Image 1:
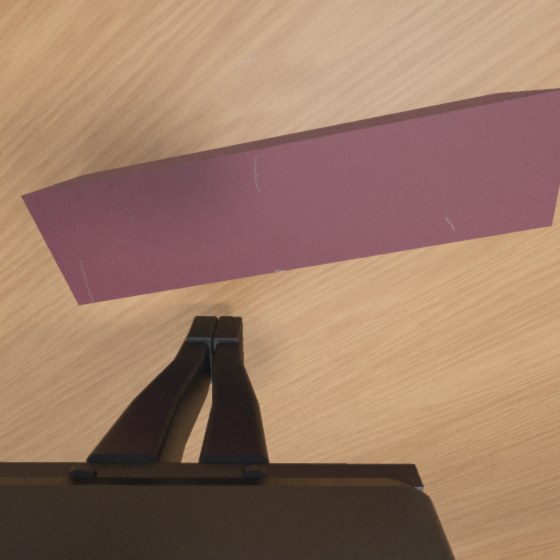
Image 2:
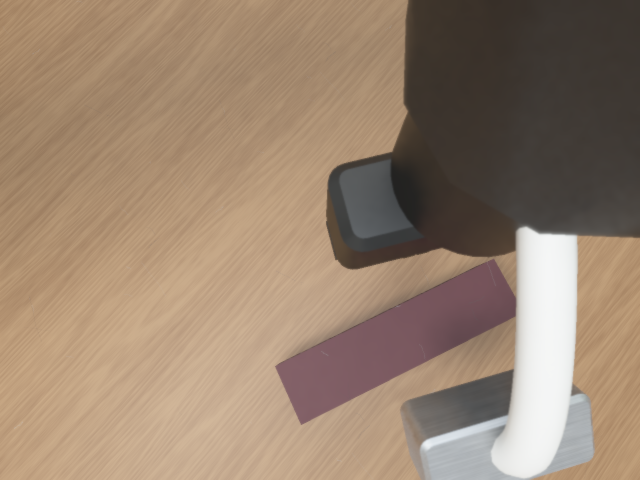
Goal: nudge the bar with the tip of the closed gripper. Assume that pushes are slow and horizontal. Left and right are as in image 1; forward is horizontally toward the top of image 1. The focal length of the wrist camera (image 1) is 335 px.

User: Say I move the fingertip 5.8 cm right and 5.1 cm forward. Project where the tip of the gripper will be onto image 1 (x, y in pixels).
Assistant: (389, 206)

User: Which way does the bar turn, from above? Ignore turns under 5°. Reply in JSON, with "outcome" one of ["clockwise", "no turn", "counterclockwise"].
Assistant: {"outcome": "counterclockwise"}

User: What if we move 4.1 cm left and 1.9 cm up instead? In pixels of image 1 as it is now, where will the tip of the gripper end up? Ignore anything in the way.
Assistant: (87, 373)

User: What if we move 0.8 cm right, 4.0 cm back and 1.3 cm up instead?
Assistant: (243, 436)
